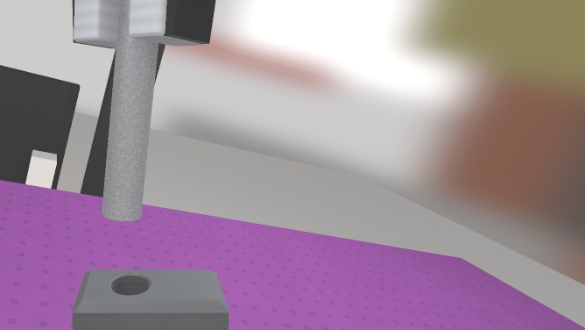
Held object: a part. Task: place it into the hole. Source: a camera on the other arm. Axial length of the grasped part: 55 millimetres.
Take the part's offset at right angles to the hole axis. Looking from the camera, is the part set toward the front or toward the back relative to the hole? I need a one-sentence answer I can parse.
It is set toward the front.
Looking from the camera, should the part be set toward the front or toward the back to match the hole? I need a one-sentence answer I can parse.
It should be set toward the back.
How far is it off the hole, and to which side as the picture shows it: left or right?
1.9 mm to the left
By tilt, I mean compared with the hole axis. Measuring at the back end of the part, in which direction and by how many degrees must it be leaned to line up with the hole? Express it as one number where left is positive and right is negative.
+6°
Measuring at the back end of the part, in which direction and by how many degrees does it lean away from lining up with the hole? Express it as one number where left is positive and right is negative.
-6°
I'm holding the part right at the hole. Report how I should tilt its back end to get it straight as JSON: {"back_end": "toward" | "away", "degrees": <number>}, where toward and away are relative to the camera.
{"back_end": "toward", "degrees": 3}
